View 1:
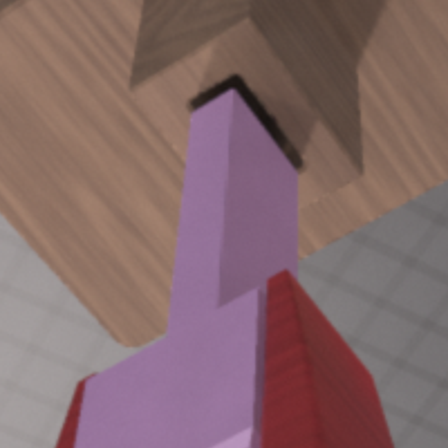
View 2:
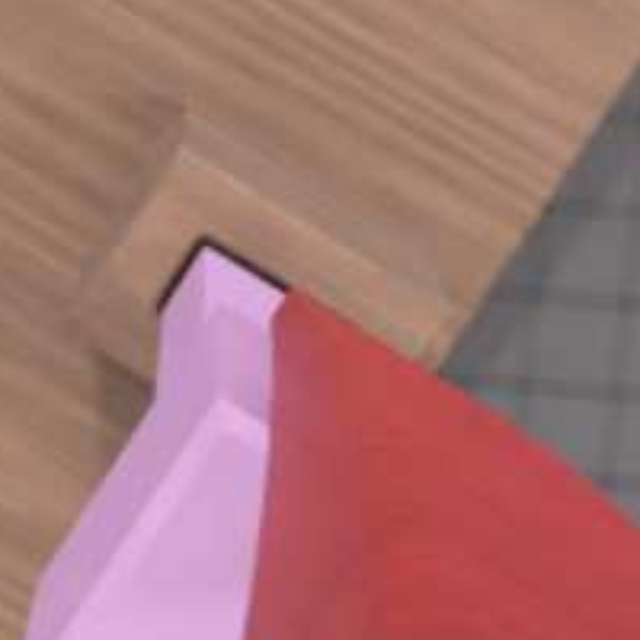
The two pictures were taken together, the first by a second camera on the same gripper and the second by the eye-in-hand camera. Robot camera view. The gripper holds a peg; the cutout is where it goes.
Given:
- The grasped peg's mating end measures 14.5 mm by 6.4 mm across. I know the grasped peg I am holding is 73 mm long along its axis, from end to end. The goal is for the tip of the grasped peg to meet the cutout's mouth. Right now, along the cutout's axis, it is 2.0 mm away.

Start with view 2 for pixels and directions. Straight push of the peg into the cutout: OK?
Yes. It's lined up and straight, so guide it straight in.
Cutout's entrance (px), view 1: (248, 135)
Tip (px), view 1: (245, 144)
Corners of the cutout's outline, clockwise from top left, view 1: (187, 103), (237, 73), (306, 166), (258, 193)
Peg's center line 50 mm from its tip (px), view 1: (231, 393)
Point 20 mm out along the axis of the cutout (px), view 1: (243, 221)
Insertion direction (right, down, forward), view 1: [0.00, -0.61, 0.79]
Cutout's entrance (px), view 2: (257, 323)
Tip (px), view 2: (259, 325)
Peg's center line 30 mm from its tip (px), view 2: (266, 429)
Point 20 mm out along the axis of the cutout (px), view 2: (260, 387)
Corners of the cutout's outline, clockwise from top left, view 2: (201, 236), (362, 335), (313, 410), (152, 312)
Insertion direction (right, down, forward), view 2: [0.00, -0.20, 0.98]
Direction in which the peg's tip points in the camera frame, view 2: [-0.01, -0.20, 0.98]
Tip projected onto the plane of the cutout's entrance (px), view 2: (259, 320)
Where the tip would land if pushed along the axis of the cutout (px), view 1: (245, 136)
